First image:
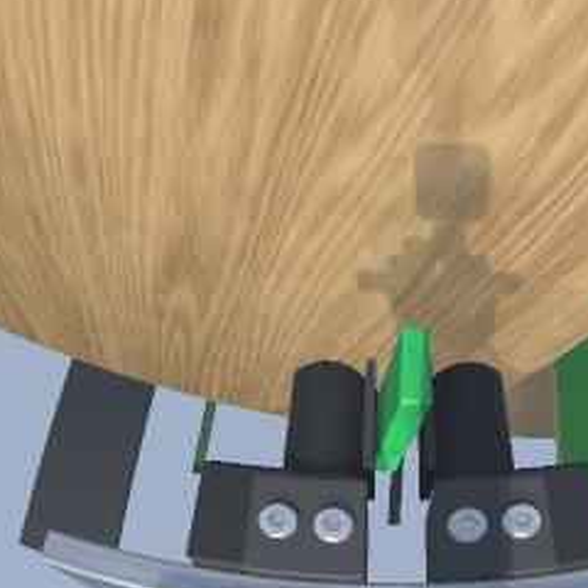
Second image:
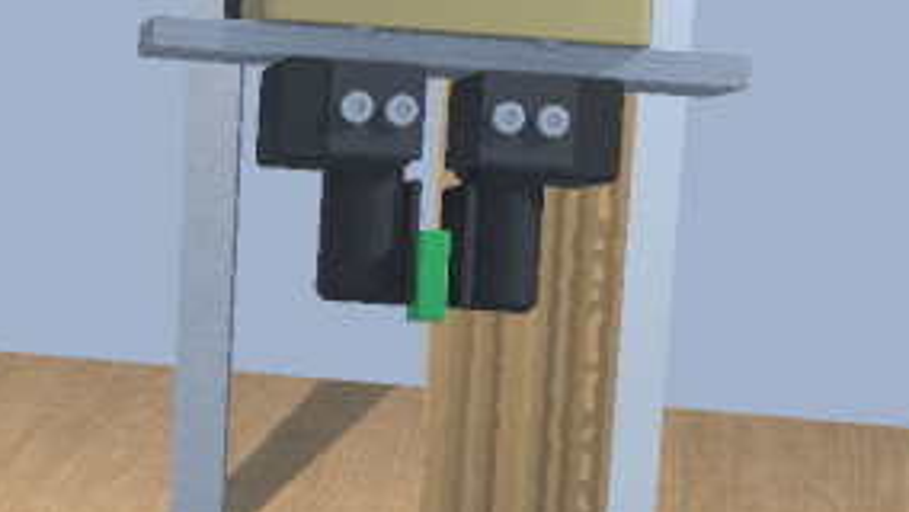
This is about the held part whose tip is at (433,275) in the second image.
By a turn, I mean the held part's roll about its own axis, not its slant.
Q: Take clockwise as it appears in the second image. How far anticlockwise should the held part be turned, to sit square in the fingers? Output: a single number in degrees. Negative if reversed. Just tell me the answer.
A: -1.0
